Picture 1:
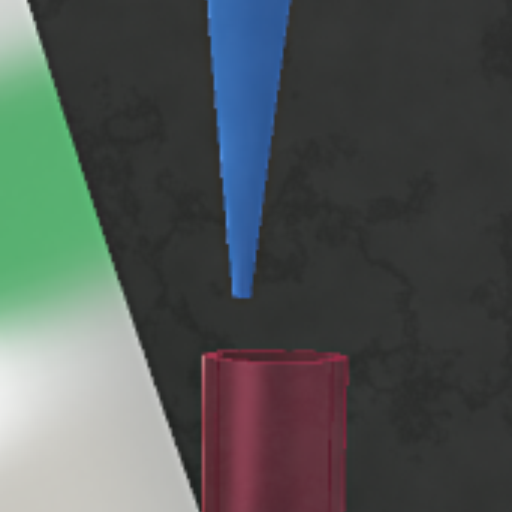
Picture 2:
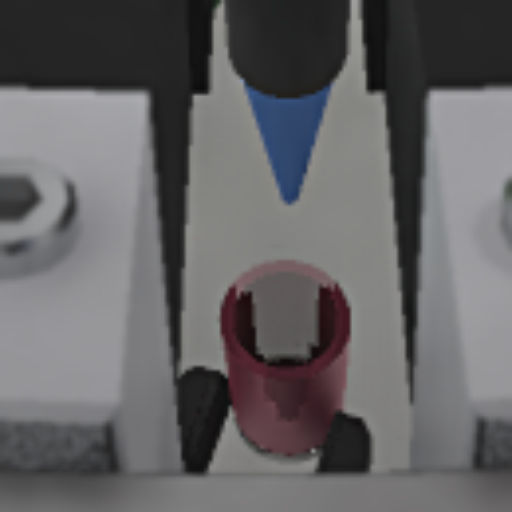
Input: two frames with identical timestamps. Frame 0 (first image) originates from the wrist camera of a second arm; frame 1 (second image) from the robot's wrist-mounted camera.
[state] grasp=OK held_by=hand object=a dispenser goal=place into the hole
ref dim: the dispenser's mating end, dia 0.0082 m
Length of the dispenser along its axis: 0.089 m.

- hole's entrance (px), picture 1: (275, 356)
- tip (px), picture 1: (241, 297)
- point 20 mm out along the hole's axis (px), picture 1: (279, 119)
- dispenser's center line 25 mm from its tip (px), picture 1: (247, 31)
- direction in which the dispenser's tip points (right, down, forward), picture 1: [-0.02, 0.99, 0.14]
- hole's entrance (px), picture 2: (285, 319)
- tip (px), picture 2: (290, 196)
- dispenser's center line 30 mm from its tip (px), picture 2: (287, 51)
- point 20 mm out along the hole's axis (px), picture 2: (282, 246)
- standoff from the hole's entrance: 4.5 mm
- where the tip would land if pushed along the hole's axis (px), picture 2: (290, 213)
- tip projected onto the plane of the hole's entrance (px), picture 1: (241, 345)

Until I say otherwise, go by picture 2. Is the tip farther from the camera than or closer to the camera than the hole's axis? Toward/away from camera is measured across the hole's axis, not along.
farther

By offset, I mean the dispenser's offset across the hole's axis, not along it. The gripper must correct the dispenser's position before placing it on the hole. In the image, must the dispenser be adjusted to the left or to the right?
To the left

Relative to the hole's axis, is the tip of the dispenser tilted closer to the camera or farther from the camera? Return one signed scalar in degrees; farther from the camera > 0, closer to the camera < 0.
0

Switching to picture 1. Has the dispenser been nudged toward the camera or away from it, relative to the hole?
Away from it
